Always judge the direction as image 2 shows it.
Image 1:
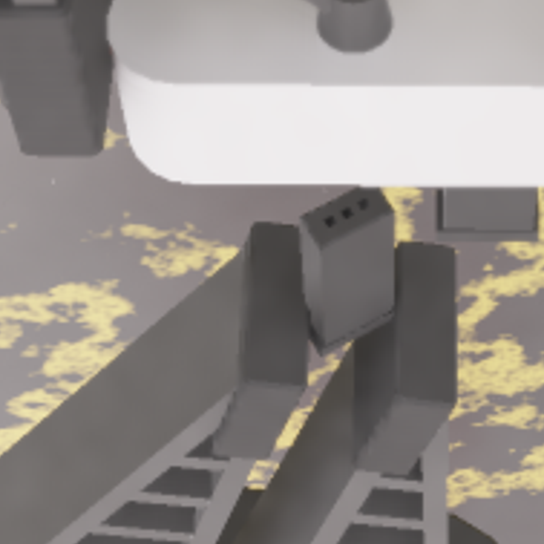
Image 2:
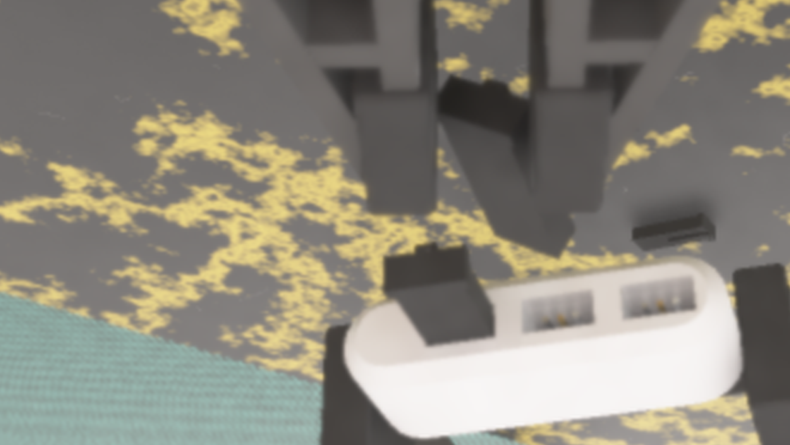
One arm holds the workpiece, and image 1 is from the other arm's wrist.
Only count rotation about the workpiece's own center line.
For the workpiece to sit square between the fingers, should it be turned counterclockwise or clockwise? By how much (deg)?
31° counterclockwise

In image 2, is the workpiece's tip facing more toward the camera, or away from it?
Away
